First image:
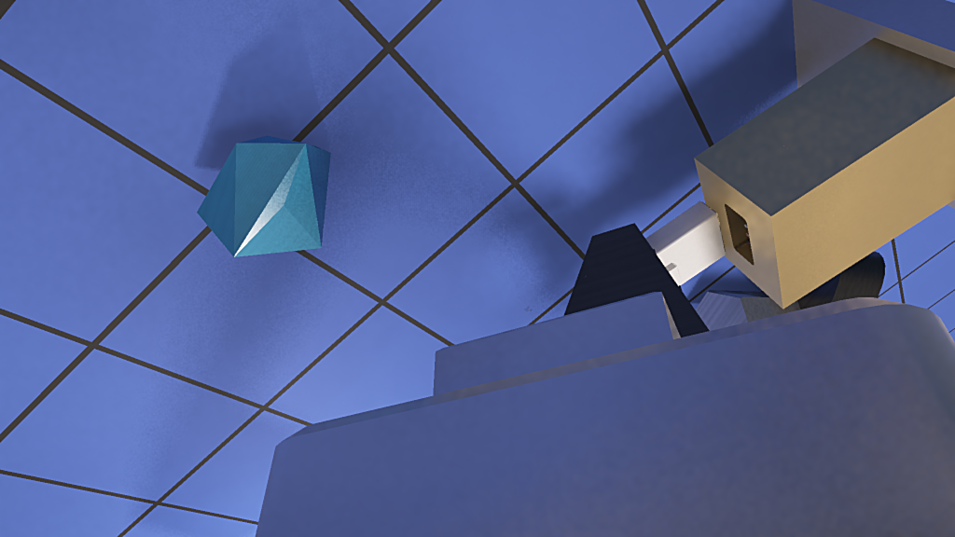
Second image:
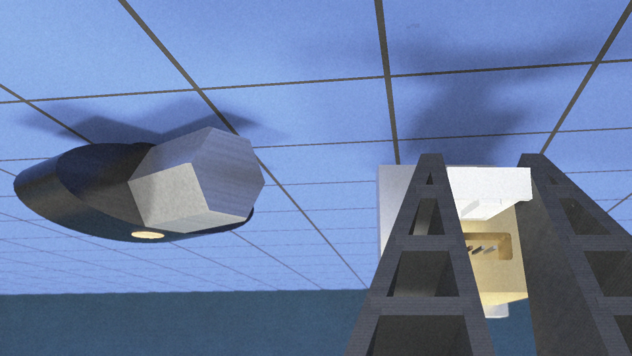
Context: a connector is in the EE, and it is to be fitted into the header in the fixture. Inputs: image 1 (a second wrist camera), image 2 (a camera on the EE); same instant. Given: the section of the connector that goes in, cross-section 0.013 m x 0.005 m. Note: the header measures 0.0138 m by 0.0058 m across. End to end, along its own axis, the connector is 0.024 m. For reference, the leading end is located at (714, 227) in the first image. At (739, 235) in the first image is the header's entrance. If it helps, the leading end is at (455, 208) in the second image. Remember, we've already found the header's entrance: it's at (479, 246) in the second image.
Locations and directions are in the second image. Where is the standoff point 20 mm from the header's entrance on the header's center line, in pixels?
(508, 227)
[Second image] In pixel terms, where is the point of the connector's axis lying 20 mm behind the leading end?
(482, 188)
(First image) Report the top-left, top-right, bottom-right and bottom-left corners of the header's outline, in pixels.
(723, 202), (746, 220), (754, 267), (733, 248)
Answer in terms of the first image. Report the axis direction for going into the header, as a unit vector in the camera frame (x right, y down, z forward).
[0.83, -0.56, -0.07]
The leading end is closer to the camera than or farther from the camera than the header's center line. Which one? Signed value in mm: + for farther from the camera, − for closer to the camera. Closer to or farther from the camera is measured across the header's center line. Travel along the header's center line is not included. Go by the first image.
8.2
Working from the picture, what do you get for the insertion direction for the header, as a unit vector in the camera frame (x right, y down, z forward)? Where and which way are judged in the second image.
[-0.01, 0.27, 0.96]
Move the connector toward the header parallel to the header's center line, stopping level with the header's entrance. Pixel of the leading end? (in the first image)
(715, 226)
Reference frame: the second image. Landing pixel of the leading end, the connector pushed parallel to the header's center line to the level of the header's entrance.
(455, 209)
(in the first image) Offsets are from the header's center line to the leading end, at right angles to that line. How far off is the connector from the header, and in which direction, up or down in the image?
3.8 mm up
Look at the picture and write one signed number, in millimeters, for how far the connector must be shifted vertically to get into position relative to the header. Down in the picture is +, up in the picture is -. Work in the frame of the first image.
+3.8 mm
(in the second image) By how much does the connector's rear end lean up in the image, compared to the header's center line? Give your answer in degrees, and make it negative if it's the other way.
-2
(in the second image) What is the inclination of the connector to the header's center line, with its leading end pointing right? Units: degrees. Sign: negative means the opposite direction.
-1
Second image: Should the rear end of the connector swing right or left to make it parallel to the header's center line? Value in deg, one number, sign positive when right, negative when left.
-1
